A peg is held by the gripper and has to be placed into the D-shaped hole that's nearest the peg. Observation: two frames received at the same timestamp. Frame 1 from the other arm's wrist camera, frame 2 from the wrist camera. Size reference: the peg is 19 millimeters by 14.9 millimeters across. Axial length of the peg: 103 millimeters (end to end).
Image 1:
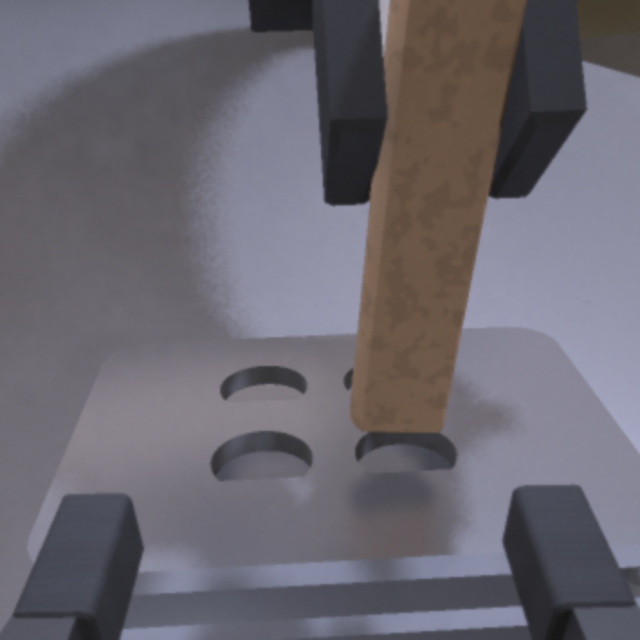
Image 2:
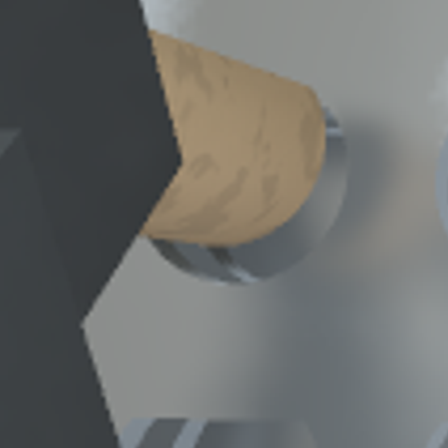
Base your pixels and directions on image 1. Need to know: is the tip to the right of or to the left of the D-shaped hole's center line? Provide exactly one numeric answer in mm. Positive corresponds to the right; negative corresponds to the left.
-2.4

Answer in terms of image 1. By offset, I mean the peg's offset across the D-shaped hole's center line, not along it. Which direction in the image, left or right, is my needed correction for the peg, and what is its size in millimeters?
Right, 2.4 mm

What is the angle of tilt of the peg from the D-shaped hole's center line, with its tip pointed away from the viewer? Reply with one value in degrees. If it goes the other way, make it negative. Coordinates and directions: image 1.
-1

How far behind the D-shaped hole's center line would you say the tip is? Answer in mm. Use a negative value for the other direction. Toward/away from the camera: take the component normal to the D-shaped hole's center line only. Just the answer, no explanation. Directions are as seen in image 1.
-2.3

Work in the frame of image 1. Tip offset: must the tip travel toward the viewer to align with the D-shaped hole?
no
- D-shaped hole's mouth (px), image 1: (405, 452)
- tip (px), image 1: (395, 419)
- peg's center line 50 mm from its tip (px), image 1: (434, 153)
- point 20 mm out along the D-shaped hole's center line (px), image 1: (411, 368)
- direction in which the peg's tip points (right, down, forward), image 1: [-0.06, 0.81, 0.59]
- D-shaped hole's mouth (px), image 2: (240, 175)
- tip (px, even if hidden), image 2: (232, 146)
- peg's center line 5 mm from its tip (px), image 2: (207, 139)
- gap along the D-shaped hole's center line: 9.6 mm
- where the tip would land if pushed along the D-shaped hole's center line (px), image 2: (269, 157)
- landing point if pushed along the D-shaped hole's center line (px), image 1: (394, 457)
